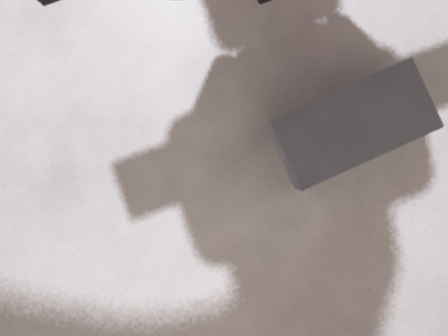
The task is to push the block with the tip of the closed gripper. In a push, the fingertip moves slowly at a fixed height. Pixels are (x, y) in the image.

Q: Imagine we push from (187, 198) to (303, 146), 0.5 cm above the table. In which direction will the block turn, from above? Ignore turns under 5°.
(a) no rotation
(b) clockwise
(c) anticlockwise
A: a
